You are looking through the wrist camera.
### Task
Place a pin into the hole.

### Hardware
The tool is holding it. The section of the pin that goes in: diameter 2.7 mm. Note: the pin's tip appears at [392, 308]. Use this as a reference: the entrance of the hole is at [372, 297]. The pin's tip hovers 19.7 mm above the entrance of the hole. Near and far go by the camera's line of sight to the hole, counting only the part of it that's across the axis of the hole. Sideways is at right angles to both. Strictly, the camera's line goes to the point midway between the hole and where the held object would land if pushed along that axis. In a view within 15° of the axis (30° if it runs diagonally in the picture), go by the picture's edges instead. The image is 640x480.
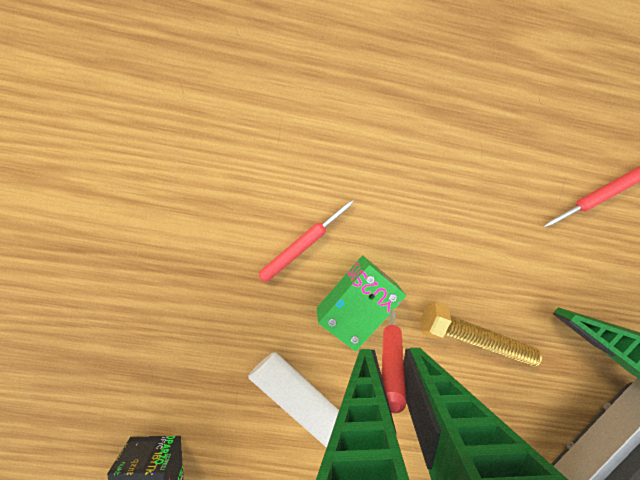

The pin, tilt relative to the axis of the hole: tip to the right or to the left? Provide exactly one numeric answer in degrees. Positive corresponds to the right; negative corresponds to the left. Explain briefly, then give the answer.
Tip at [392, 308]
50 mm back along its center line: [392, 370]
If it were straight, that would be at [428, 365]
The difference has a component of 32.8 px to the left
At about 2.88 px/mm, that's 32.8 / 2.88 = 11.4 mm
Its rear end leans asin(11.4 / 50) = 13° that way, so its tip points to the right
So: 13
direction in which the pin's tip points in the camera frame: [0.19, -0.25, 0.95]
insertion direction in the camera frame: [-0.05, -0.21, 0.98]
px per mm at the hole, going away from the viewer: 1.7
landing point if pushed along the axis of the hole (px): [383, 294]
